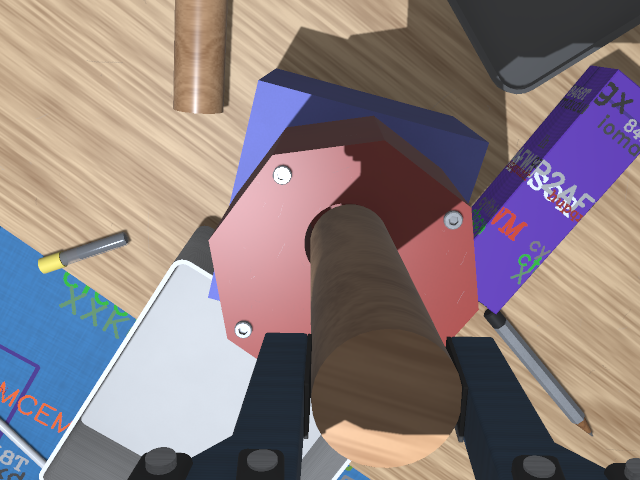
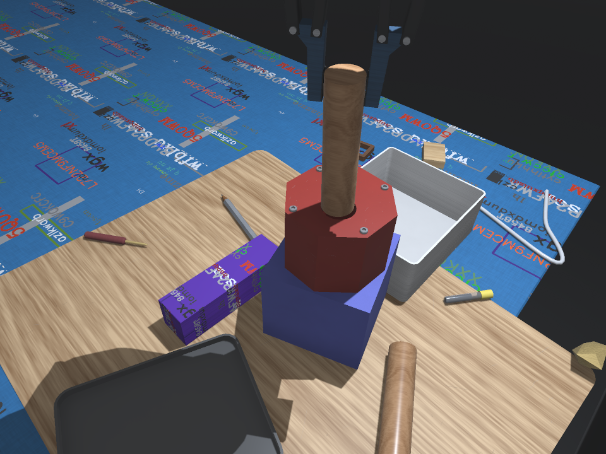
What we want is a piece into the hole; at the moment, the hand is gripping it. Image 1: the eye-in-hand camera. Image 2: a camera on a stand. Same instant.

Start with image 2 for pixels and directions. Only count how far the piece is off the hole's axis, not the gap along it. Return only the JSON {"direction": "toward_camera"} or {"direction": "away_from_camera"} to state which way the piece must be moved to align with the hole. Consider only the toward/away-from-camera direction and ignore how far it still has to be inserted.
{"direction": "away_from_camera"}
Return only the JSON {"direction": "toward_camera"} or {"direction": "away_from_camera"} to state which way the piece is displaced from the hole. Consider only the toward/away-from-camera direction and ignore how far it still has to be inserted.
{"direction": "toward_camera"}
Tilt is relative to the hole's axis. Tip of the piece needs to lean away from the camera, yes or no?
No
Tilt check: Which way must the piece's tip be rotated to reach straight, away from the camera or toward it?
The tip must be rotated 3° toward the camera.
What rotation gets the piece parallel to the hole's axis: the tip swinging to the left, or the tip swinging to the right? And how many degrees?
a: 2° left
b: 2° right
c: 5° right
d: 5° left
a
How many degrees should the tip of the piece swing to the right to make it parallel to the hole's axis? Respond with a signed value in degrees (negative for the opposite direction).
-2
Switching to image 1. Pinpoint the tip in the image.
[349, 243]
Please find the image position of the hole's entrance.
[346, 243]
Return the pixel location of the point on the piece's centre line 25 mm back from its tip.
[354, 261]
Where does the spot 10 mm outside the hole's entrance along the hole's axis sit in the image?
[346, 252]
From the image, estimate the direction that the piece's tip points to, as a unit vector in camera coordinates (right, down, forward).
[-0.02, -0.24, 0.97]
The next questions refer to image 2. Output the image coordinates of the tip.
[337, 205]
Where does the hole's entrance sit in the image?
[338, 207]
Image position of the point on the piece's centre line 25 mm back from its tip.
[338, 183]
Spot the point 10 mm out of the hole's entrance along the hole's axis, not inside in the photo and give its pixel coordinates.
[339, 198]
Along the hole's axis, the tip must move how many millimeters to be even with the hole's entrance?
4.0 mm
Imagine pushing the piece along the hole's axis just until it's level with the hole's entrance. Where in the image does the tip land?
[337, 208]
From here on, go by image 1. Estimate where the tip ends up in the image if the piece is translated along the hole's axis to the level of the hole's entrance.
[349, 239]
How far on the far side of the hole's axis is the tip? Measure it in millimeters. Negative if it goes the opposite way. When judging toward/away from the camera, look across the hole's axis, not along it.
-1.4
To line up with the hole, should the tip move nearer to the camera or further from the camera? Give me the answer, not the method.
further
